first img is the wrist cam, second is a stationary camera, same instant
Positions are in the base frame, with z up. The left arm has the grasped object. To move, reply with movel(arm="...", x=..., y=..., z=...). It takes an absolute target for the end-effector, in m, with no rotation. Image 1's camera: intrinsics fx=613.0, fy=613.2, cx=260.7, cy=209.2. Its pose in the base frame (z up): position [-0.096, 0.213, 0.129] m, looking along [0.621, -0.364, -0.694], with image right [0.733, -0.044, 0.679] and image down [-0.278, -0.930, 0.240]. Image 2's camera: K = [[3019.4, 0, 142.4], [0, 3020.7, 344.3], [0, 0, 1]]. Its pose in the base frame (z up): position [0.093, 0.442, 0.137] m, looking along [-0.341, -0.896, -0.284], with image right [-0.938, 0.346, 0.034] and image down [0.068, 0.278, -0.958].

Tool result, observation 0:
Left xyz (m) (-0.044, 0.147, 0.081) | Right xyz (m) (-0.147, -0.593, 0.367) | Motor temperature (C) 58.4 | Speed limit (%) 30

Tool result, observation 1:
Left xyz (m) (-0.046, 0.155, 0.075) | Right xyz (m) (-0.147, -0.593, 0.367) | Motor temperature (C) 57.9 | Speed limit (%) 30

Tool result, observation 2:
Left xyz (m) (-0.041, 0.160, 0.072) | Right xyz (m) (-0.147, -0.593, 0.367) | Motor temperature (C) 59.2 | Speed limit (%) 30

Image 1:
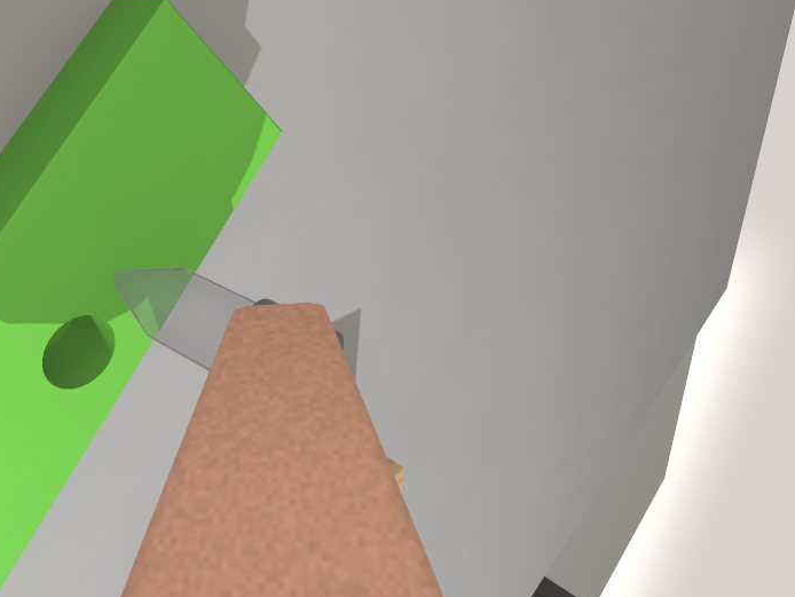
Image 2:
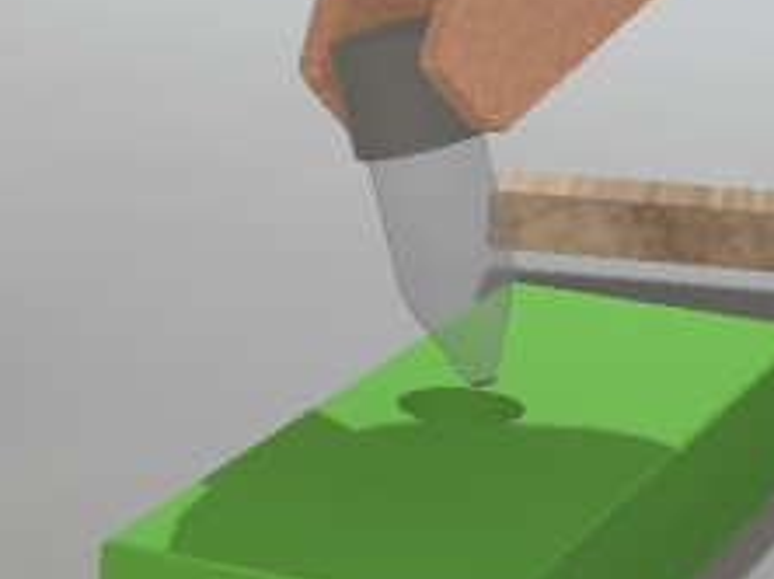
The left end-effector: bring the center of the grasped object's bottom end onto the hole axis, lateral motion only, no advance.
movel(arm="left", x=-0.047, y=0.144, z=0.072)
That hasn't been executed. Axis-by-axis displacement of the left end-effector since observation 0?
(0.003, 0.013, -0.009)
